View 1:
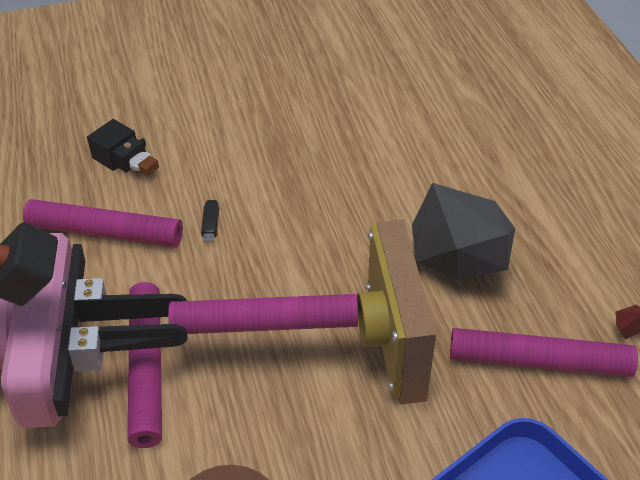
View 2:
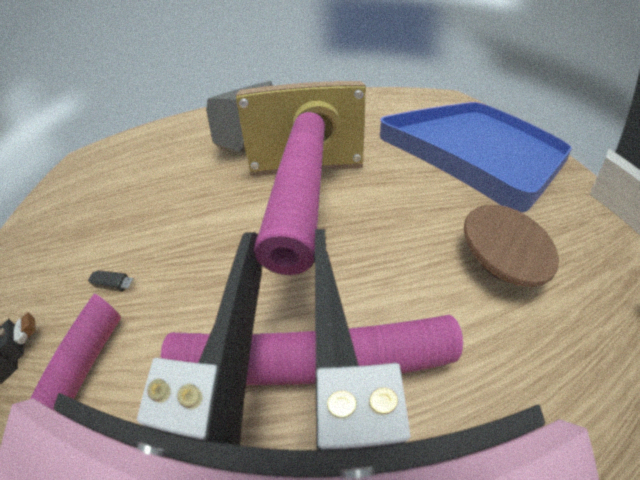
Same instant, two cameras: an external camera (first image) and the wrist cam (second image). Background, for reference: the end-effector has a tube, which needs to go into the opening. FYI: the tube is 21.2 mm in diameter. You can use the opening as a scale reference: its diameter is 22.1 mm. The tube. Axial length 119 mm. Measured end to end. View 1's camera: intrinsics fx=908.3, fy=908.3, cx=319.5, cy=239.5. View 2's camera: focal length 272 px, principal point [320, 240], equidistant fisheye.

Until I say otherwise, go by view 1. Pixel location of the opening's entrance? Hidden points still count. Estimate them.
[361, 320]

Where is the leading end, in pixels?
[357, 310]

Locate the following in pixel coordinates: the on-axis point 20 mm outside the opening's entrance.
[330, 323]

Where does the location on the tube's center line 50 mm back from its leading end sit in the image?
[279, 313]

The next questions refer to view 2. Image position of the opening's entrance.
[317, 129]

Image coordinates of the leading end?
[309, 126]

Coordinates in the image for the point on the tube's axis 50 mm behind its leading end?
[302, 159]

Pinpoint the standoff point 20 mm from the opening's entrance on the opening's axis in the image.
[319, 140]

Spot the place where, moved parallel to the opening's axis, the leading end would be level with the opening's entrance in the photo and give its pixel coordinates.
[309, 125]

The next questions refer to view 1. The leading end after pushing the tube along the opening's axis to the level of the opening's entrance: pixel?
[359, 309]

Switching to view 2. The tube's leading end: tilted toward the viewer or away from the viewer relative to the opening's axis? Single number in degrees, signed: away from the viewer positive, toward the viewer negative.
-1

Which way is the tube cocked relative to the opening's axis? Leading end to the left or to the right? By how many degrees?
Right, 6°

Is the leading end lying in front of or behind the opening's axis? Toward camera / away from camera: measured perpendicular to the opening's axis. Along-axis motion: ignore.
In front

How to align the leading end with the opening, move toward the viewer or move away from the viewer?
Away

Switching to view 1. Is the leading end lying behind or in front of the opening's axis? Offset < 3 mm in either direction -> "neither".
neither
